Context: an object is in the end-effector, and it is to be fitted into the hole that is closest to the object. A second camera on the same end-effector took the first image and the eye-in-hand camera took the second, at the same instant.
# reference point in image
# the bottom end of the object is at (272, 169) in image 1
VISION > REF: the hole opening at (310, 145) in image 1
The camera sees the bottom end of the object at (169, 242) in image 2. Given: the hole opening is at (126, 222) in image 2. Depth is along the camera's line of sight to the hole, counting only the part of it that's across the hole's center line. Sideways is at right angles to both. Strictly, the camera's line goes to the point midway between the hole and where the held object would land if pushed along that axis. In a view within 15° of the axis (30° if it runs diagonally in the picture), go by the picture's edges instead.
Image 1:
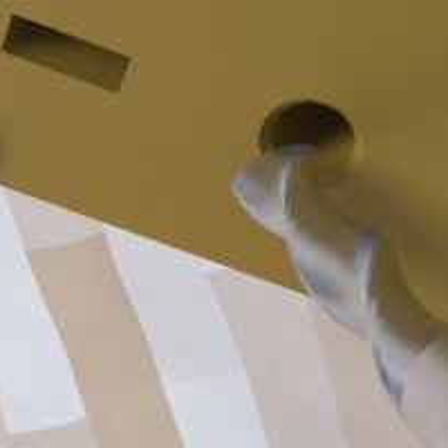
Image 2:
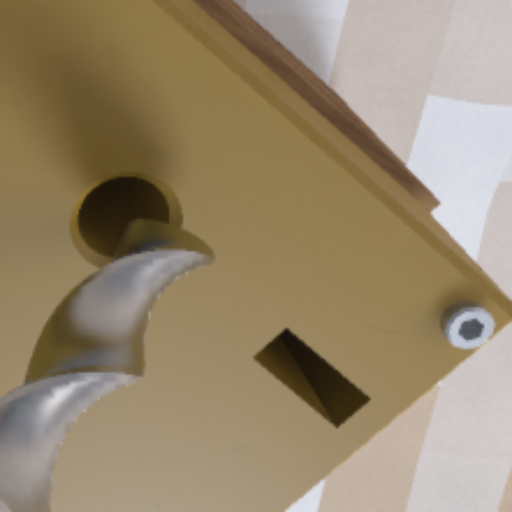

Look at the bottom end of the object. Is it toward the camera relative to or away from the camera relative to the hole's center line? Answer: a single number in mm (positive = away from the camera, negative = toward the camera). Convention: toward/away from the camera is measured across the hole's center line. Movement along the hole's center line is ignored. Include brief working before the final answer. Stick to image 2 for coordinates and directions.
Image 2: leading end at (169, 242), hole at (126, 222)
Image 1: leading end at (272, 169), hole at (310, 145)
Let g be the gap along the axis, d the offset away from image 2's camera, and s the offset to the right in image 2
s ≈ 3.4 mm
In image 2 it looks 4.2 mm out along the axis: 0.53 g + 0.85 d - 0.01 s = 4.2
In image 1 it looks 4.4 mm out along the axis: 0.57 g - 0.29 d + 0.77 s = 4.4
Solving: g = 4.3 mm, d = 2.3 mm
=> 2.3
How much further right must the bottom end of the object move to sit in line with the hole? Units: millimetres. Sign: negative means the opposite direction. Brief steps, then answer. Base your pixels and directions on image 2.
Leading end at (169, 242), hole at (126, 222)
Gap along the axis ≈ 4.2 mm
Pushed straight in, it lands at (159, 225)
Its miss has a component of 28.4 px right
Scale that way ≈ 8.27 px/mm
Offset = 28.4 / 8.27 = 3.4 mm
=> -3.4
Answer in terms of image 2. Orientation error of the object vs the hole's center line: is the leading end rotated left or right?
Right
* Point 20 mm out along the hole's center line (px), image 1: (274, 239)
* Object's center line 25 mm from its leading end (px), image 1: (336, 244)
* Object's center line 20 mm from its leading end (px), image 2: (113, 321)
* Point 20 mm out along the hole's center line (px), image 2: (171, 312)
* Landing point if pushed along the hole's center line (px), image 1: (280, 151)
